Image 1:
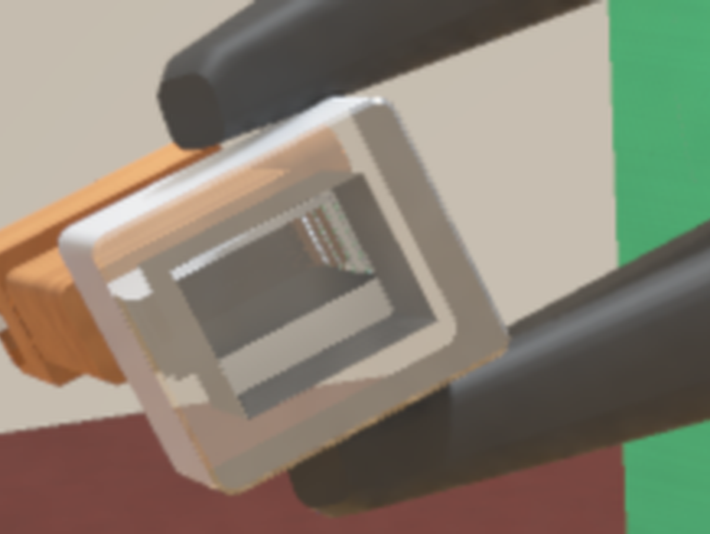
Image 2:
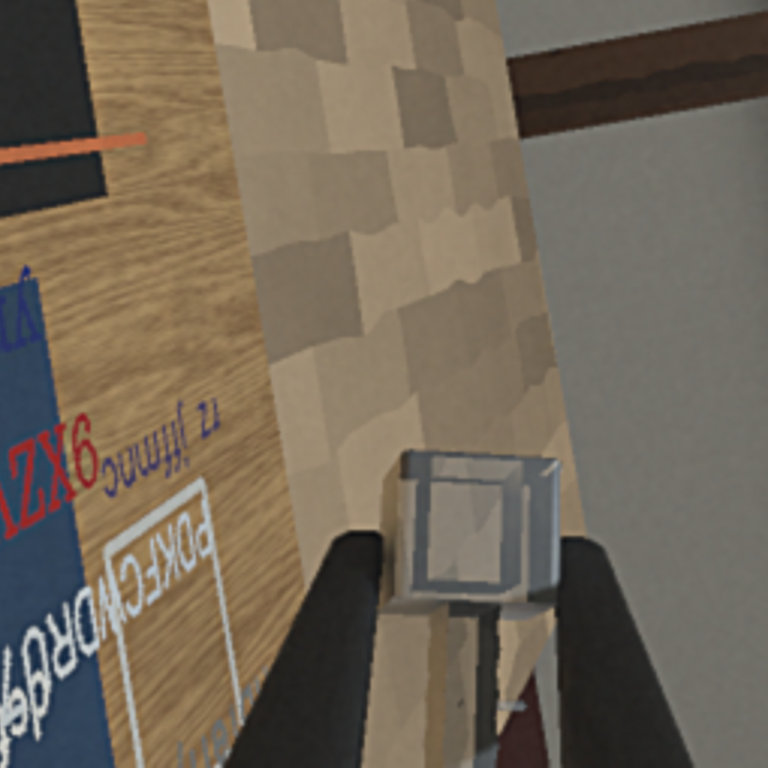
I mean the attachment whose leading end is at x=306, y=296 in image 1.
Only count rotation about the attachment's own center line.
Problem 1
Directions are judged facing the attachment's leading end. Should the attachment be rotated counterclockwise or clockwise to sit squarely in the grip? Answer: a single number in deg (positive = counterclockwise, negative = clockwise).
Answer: -8.7

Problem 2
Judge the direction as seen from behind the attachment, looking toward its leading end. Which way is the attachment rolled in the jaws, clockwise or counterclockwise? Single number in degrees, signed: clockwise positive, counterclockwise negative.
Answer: 8.7

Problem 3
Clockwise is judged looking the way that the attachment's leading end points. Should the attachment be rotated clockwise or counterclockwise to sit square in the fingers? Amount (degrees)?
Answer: 8.7° counterclockwise

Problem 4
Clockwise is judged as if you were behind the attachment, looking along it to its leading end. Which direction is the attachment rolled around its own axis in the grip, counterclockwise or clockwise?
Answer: clockwise
